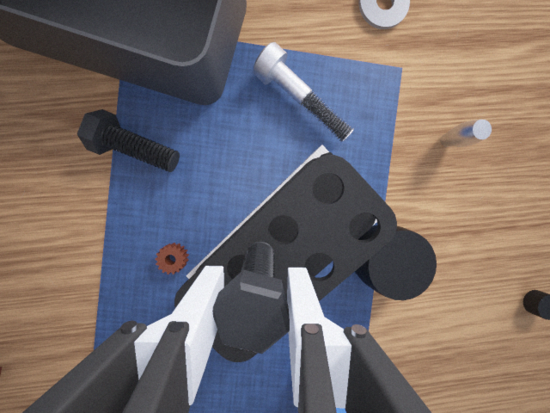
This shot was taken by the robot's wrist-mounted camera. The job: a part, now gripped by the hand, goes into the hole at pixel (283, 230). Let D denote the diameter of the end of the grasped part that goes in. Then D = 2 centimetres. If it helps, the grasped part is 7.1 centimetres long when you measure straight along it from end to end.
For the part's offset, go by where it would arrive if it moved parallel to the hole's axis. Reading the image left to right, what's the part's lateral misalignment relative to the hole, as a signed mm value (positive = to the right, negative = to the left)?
-11.8 mm
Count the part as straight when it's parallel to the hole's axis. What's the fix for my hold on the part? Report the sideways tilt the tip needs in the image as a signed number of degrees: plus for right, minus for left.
4°
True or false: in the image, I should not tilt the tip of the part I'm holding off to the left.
True
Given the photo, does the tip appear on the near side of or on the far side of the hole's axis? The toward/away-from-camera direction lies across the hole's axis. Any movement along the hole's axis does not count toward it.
Far side
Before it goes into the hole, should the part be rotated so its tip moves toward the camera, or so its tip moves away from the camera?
It should be rotated so its tip moves away from the camera.
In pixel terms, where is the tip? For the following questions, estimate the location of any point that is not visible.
x=260, y=254
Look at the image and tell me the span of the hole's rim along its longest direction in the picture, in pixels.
30 px
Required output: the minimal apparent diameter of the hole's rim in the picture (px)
29 px
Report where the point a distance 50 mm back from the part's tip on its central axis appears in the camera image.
x=254, y=294
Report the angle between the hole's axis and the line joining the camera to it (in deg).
14°
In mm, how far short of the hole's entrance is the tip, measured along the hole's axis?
Can't tell exactly from nearly end-on: about 0 to 18 mm. A side view would settle it.
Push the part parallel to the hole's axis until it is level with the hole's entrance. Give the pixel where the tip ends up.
x=261, y=252
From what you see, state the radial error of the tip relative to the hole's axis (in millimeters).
22.8 mm
